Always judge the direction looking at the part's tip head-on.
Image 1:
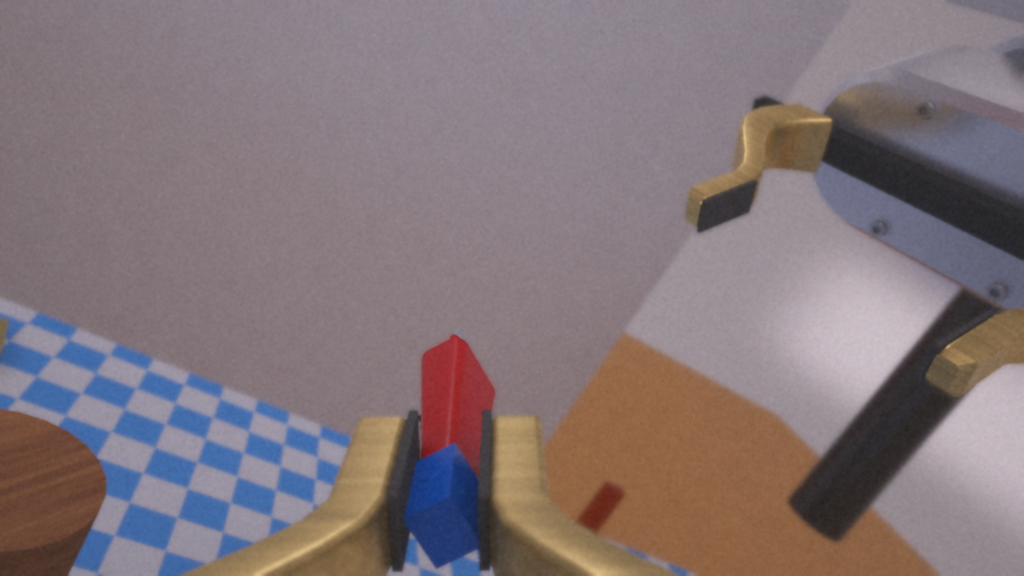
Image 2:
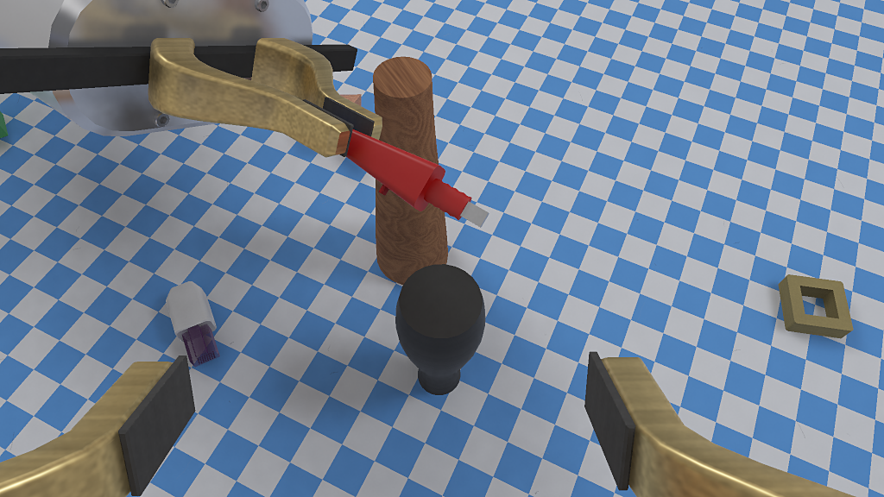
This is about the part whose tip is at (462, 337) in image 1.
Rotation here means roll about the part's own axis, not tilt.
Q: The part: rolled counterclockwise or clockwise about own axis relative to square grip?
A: clockwise

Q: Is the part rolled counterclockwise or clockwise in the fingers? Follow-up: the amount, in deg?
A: clockwise, 28°
